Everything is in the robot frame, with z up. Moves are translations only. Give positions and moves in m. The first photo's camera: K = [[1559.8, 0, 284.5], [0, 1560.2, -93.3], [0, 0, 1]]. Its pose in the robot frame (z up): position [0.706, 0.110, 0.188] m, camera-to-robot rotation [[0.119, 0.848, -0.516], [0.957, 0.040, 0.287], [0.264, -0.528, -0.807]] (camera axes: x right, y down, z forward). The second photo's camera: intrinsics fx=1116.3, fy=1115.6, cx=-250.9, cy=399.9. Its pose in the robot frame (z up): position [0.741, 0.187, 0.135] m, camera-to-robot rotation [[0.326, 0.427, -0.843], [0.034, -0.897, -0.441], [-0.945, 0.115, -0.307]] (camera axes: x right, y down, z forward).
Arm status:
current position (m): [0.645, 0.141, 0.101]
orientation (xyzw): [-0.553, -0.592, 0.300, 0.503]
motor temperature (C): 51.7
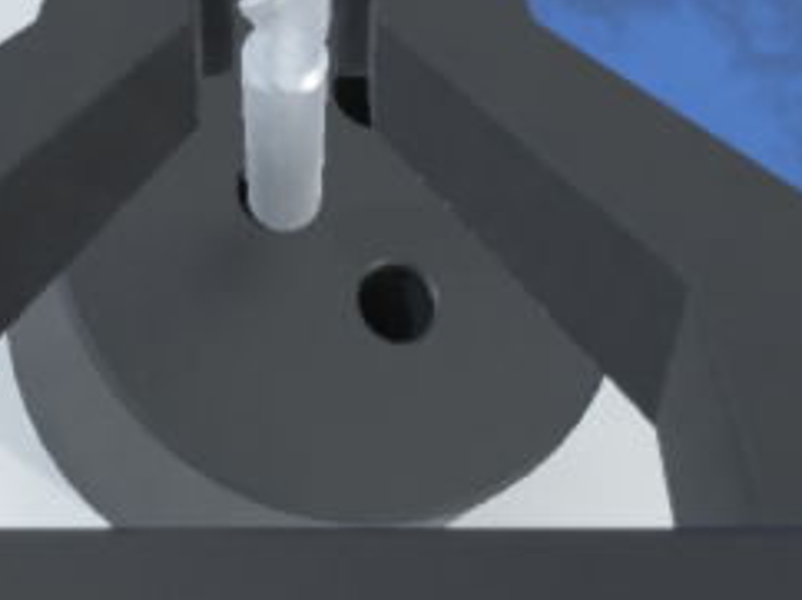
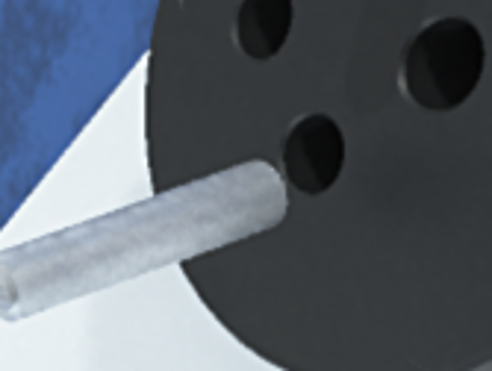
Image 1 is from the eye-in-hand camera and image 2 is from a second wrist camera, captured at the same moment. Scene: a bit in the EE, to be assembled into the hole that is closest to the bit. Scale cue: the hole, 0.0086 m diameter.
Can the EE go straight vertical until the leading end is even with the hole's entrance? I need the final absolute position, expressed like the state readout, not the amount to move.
[0.645, 0.141, 0.092]

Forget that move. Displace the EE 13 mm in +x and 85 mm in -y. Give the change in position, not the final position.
[0.013, -0.085, 0.000]
